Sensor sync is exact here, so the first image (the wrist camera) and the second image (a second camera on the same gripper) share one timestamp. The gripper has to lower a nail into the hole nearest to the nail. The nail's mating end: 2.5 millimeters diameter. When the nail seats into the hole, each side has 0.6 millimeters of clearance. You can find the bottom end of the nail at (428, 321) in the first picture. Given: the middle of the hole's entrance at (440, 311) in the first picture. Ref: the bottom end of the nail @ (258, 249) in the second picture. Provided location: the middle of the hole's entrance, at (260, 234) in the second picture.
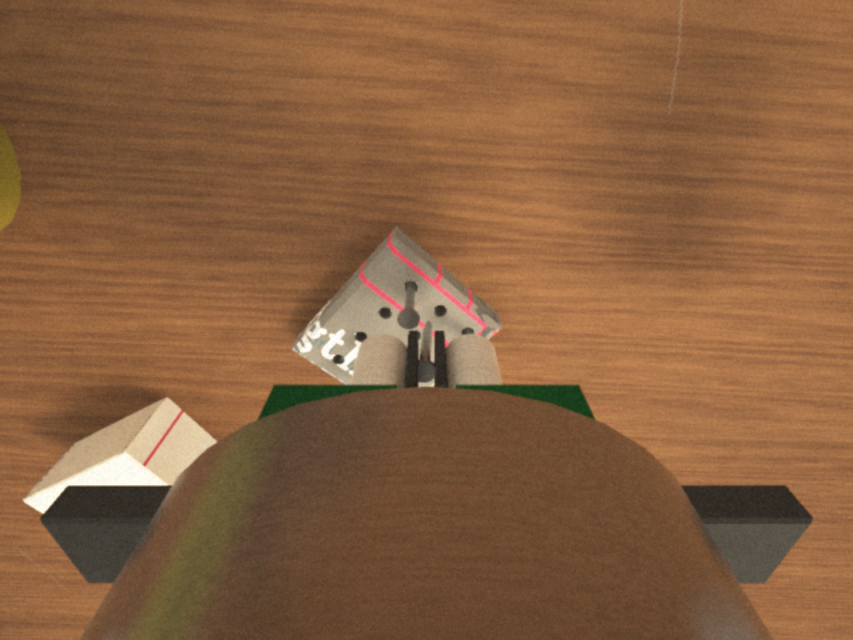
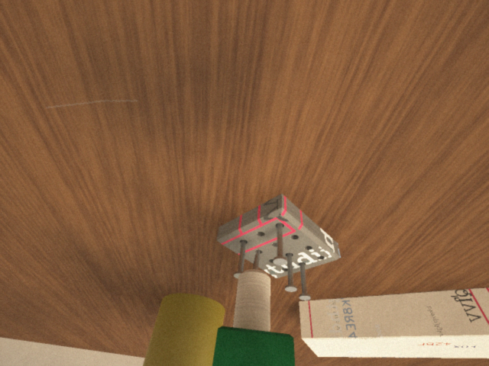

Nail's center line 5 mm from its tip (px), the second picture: (257, 259)
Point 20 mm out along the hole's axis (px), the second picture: (258, 274)
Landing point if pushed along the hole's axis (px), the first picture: (428, 310)
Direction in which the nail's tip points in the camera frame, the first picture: [0.05, -0.41, 0.91]
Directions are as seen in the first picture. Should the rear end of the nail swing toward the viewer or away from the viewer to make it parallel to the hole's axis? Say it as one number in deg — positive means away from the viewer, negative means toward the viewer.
6
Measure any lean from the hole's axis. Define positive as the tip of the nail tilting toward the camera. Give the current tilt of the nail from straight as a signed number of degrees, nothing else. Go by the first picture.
-6
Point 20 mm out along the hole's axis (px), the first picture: (442, 350)
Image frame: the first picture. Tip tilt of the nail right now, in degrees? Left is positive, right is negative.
-2°
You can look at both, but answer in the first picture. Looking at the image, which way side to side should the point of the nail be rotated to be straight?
Left
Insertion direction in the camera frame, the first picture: [0.00, -0.51, 0.86]
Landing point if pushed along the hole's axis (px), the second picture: (259, 238)
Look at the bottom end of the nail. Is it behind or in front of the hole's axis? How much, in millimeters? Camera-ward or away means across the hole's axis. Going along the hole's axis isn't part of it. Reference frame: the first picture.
In front, 0.3 mm
